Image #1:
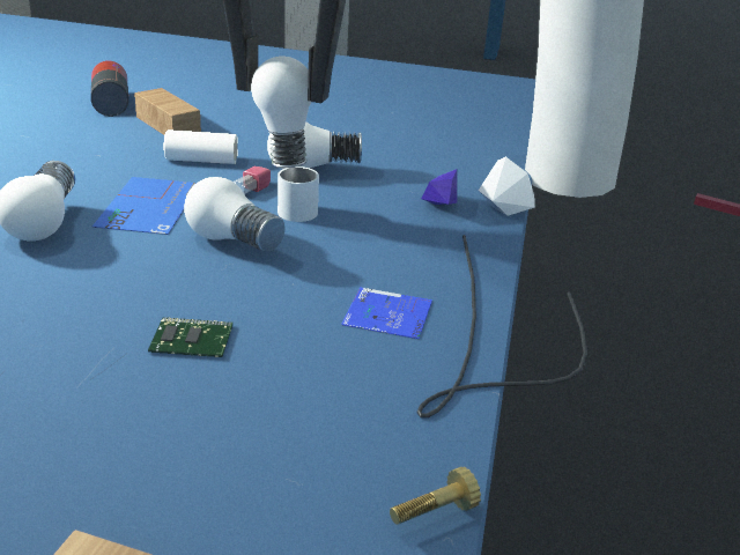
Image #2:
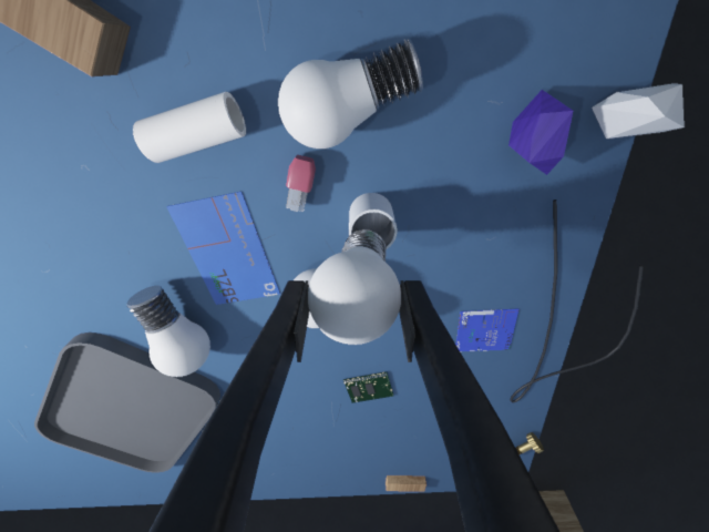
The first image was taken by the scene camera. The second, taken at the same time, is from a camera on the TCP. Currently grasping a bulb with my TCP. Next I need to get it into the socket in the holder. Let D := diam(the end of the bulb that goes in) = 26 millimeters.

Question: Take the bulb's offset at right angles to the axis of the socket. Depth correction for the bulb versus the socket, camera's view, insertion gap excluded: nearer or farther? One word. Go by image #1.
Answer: farther
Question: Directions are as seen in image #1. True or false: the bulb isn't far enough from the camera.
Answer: True
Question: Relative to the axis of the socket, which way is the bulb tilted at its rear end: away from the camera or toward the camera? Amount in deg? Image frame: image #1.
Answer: Away, 5.4°
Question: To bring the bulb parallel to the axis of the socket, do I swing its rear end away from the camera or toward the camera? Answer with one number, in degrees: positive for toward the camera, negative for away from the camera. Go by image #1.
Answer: 5.4
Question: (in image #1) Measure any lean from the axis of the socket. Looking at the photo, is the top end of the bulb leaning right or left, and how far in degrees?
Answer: Left, 5.4°
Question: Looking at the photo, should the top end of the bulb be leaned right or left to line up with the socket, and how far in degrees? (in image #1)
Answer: Right, 5.4°
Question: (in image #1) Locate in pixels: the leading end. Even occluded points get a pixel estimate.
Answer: (289, 162)
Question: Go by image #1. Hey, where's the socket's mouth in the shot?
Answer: (298, 175)
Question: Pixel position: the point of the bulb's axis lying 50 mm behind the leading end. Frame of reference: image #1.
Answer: (283, 93)
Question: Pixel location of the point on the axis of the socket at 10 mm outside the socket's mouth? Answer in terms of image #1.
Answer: (298, 162)
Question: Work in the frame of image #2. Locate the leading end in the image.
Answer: (365, 248)
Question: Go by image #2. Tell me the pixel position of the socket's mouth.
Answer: (372, 232)
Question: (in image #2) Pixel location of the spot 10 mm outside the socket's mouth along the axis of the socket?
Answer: (373, 239)
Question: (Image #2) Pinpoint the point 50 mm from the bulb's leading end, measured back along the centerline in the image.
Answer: (355, 292)
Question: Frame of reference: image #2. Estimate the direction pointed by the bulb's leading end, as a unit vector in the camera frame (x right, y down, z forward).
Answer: [0.12, -0.46, 0.88]
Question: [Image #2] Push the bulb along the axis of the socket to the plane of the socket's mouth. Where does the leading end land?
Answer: (364, 240)
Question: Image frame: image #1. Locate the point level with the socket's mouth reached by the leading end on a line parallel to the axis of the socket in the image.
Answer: (289, 176)
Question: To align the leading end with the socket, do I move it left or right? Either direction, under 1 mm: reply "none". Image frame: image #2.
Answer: Right
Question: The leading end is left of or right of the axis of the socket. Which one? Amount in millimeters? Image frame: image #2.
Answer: Left, 6 mm
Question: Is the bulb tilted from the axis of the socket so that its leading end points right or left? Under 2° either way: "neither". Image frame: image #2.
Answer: Right
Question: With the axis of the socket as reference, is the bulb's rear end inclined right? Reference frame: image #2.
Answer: No
